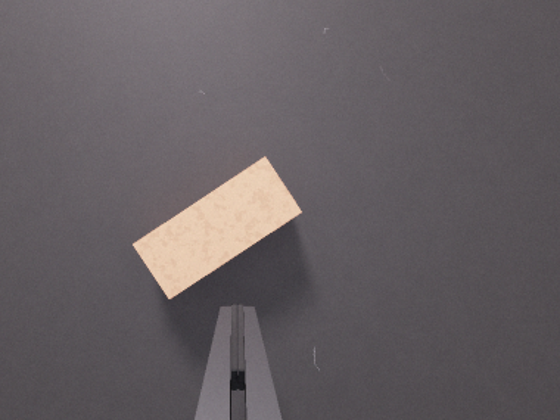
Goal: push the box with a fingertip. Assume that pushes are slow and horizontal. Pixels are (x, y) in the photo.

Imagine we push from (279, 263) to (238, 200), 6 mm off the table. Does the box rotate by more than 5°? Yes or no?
Yes
